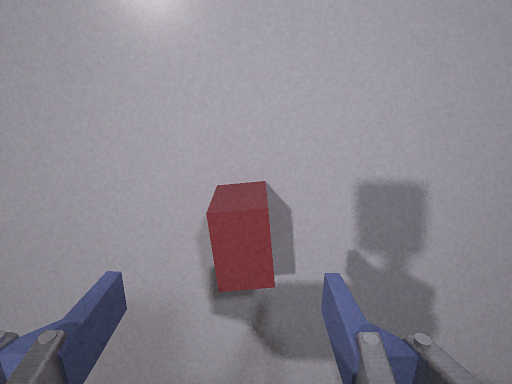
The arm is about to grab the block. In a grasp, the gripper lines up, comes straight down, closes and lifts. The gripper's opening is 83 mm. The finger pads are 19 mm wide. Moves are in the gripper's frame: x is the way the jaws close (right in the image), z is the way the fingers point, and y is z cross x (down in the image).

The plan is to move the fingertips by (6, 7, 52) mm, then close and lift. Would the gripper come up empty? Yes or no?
No

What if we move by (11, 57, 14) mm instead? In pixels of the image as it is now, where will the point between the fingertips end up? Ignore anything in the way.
(249, 366)

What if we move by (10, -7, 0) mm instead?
(247, 278)

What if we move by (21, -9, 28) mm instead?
(270, 240)

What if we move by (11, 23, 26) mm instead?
(250, 297)

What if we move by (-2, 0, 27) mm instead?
(225, 257)

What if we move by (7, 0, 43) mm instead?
(243, 242)

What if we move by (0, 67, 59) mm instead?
(234, 320)

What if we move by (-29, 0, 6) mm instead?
(159, 282)
